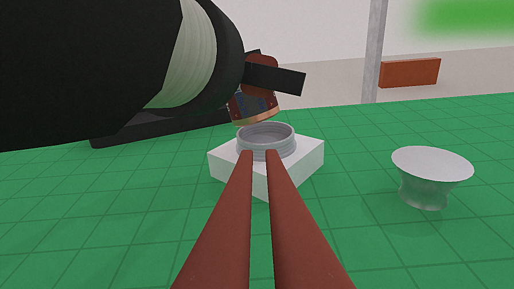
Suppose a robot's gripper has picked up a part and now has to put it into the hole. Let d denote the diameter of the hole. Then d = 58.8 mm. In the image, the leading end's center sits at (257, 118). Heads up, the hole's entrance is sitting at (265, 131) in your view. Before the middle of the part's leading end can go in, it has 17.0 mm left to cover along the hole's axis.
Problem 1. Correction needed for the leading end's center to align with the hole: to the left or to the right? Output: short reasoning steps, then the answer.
Leading end at (257, 118), hole at (265, 131)
Gap along the axis ≈ 17.0 mm
Pushed straight in, it lands at (258, 133)
Its miss has a component of 7.1 px to the left
Scale that way ≈ 0.92 px/mm
Offset = 7.1 / 0.92 = 7.7 mm
=> right
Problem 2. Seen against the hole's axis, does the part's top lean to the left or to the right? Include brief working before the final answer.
Leading end at (257, 118)
20 mm back along its center line: (251, 100)
If it were straight, that would be at (255, 100)
The difference has a component of 4.6 px to the left
At about 0.97 px/mm, that's 4.6 / 0.97 = 4.7 mm
Its top leans asin(4.7 / 20) = 14° that way, so its leading end points to the right
=> left
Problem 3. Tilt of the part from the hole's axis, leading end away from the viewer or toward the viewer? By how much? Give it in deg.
11° toward
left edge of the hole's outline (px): (238, 133)
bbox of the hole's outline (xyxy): [238, 121, 292, 143]
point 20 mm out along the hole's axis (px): (264, 114)
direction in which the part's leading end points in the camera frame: [0.31, 0.92, 0.25]
